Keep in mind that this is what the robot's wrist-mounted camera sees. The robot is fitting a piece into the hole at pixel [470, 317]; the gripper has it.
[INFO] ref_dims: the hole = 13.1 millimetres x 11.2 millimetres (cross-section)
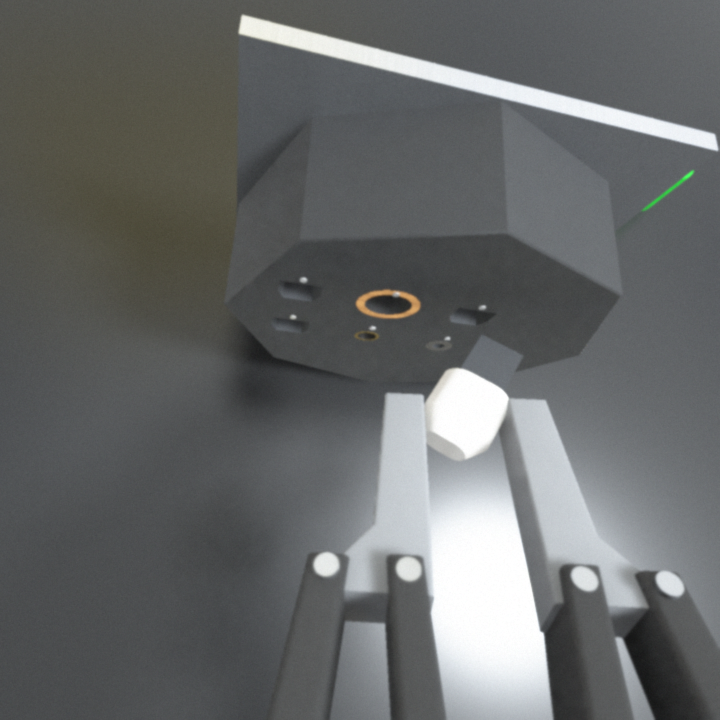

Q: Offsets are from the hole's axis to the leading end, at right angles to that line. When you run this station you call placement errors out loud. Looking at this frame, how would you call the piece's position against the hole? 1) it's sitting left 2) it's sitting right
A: 2
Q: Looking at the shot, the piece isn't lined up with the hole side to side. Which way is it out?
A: Right
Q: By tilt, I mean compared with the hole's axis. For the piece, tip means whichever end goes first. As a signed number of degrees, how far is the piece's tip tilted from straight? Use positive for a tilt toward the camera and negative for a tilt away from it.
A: -23.4°
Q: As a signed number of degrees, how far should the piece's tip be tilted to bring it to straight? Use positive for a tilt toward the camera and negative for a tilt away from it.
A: +23.4°
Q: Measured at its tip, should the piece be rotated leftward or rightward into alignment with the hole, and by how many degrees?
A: Leftward, 24.8°
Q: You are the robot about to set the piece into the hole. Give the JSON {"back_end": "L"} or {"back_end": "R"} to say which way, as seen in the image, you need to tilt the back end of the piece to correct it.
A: {"back_end": "R"}
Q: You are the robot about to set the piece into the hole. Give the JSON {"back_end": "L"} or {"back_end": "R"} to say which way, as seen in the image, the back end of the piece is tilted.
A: {"back_end": "L"}
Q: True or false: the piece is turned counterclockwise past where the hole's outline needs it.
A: True
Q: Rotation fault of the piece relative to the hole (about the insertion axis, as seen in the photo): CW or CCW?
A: CCW
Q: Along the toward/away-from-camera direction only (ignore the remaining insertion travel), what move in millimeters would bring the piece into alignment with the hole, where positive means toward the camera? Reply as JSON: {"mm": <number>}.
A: {"mm": -15}
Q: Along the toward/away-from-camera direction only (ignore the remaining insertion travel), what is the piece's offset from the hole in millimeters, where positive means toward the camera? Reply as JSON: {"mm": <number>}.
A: {"mm": 15}
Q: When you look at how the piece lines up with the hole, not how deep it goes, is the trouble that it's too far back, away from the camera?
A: No
